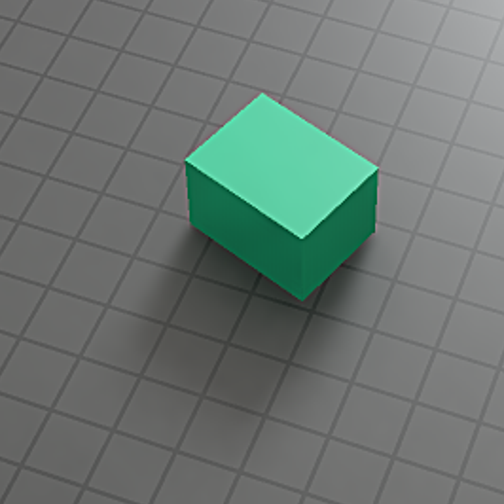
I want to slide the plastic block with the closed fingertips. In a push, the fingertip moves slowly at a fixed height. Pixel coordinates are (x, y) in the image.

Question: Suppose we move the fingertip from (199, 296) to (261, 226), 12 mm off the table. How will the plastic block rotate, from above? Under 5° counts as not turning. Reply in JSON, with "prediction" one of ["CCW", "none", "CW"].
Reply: {"prediction": "none"}
